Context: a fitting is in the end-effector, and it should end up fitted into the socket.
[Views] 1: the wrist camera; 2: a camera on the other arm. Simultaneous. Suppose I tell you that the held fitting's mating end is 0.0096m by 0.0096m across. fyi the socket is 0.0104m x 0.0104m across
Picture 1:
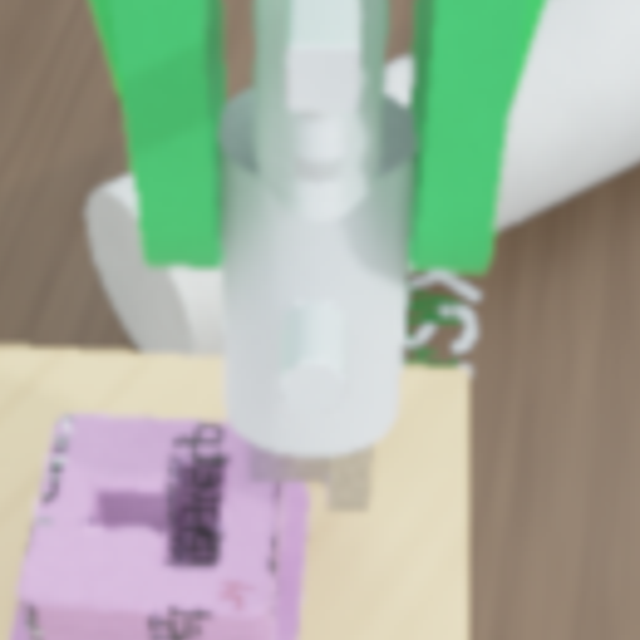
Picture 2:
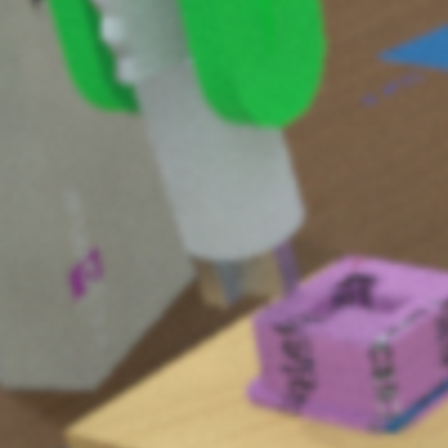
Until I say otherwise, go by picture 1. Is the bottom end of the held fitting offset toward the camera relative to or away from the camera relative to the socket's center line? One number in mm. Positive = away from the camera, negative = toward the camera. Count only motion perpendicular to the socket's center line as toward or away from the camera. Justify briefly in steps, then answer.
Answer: Picture 1: tip at (309, 470), socket at (156, 506)
Picture 2: tip at (261, 288), socket at (363, 298)
Let g be the gap along the axis, d the offset away from picture 1's camera, and s the offset to the right in picture 1
s ≈ 12.4 mm
In picture 1 it looks 1.3 mm out along the axis: 0.61 g + 0.79 d - 0.06 s = 1.3
In picture 2 it looks 2.8 mm out along the axis: 0.92 g - 0.34 d + 0.21 s = 2.8
Solving: g = 0.9 mm, d = 1.9 mm
Final answer: 1.9

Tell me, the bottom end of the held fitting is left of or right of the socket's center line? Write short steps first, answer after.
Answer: Tip at (309, 470), socket at (156, 506)
Gap along the axis ≈ 0.9 mm
Pushed straight in, it lands at (309, 477)
Its miss has a component of 154.2 px right
Scale that way ≈ 12.45 px/mm
Offset = 154.2 / 12.45 = 12.4 mm
Final answer: right

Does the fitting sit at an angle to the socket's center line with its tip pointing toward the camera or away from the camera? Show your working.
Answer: If it were straight, the fitting would be seen about 38° from end-on
It's seen about 47° from end-on
Its back end leans 47 - 38 = 9° away from the camera, so its tip points toward the camera
Final answer: toward

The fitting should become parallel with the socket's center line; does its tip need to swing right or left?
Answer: right

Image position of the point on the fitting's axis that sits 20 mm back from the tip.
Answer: (314, 269)

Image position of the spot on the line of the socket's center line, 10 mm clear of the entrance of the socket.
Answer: (146, 426)

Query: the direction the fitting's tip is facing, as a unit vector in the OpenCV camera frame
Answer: [-0.03, 0.75, 0.67]

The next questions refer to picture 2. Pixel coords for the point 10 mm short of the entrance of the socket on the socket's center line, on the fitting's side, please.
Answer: (351, 216)

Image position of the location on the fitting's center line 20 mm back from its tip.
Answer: (215, 133)

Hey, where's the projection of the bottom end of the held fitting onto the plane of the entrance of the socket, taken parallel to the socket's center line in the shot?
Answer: (262, 294)

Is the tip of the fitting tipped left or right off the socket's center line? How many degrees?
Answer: 6° right

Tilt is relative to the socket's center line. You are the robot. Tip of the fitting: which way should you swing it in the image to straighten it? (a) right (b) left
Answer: b
